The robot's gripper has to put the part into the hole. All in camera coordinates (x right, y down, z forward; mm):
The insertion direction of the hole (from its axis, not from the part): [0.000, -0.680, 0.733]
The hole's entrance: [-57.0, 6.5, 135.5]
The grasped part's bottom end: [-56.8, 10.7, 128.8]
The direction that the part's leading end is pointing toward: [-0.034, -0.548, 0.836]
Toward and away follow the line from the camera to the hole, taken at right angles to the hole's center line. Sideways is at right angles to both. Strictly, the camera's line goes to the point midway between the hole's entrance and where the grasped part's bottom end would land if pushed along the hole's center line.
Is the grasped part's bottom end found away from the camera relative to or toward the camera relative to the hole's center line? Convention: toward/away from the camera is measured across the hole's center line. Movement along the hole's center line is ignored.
Toward
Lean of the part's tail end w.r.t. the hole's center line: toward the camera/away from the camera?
Toward
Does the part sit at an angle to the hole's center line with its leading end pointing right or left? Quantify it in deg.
Right, 3 deg
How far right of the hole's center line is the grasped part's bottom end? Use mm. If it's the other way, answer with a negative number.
-1
